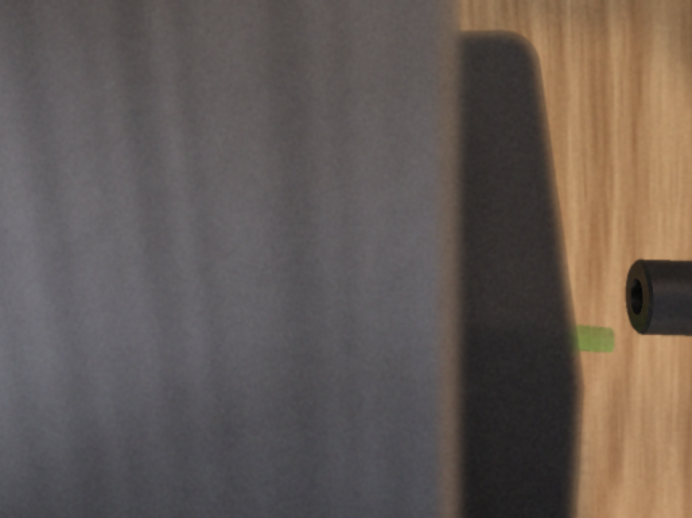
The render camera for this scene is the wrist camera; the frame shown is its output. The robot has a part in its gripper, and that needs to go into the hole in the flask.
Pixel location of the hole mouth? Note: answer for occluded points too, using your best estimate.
(636, 296)
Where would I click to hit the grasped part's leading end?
(610, 340)
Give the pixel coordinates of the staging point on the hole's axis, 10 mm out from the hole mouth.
(555, 294)
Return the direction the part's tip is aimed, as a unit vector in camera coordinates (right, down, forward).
[1.00, 0.06, -0.02]
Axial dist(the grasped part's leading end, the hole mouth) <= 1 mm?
yes
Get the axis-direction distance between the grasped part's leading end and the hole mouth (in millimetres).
0.2 mm
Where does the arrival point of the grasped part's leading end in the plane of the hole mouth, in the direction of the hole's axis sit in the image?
(612, 340)
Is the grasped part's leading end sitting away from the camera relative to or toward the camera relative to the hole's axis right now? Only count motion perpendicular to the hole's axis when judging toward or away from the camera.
away
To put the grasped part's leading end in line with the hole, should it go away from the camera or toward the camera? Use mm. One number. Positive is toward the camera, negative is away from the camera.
10.3
